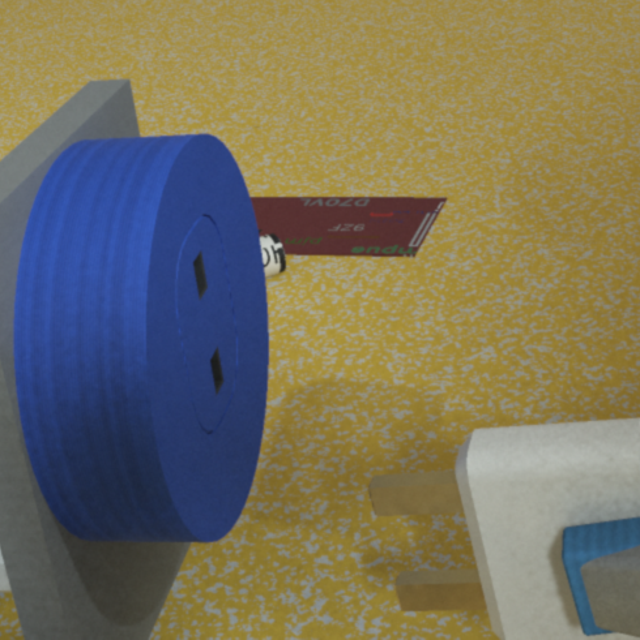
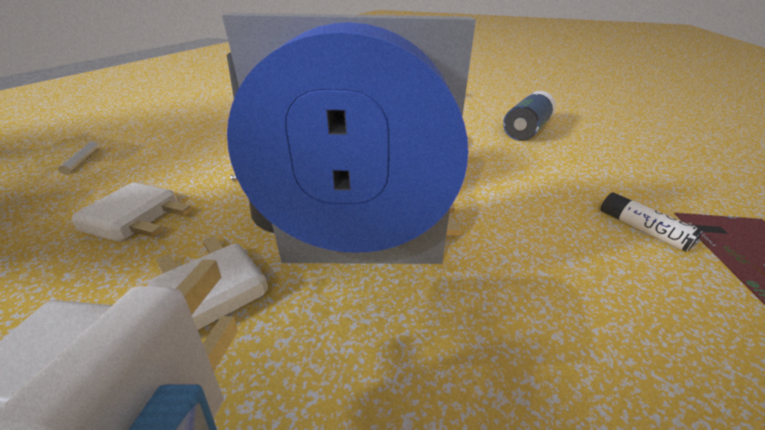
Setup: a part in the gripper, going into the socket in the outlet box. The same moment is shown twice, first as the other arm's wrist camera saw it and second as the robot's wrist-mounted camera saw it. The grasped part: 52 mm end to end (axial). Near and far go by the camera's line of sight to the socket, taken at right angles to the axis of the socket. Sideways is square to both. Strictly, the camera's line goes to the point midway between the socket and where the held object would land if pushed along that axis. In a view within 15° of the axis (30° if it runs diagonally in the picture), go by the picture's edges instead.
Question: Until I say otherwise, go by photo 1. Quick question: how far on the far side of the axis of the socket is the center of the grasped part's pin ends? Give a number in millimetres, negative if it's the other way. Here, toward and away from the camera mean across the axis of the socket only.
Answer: -12.3
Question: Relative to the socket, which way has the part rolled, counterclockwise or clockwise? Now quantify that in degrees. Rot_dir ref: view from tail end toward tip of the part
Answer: Counterclockwise, 1°
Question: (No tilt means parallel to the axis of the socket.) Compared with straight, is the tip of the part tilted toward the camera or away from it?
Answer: The tip is tilted 7° away from the camera.
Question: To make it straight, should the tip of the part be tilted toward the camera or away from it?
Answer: The tip should be tilted 7° toward the camera.
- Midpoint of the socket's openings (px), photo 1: (208, 323)
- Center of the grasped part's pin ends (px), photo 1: (385, 544)
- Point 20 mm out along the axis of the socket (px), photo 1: (304, 321)
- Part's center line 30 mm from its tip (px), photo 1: (546, 538)
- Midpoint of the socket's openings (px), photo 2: (339, 152)
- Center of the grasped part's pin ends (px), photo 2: (222, 296)
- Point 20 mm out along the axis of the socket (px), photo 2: (331, 182)
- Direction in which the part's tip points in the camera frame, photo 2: [0.07, -0.47, 0.88]
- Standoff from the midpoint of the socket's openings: 38.3 mm
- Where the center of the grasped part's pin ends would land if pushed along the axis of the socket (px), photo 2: (261, 220)
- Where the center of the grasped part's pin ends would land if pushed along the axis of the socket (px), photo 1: (188, 542)
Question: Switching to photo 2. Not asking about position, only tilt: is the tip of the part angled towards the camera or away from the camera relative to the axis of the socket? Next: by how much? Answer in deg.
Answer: Away, 4°
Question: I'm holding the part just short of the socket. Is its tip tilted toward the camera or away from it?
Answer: Away from the camera.
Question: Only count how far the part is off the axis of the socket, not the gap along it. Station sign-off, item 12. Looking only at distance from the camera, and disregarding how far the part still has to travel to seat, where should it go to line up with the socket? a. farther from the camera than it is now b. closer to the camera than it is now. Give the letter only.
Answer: b
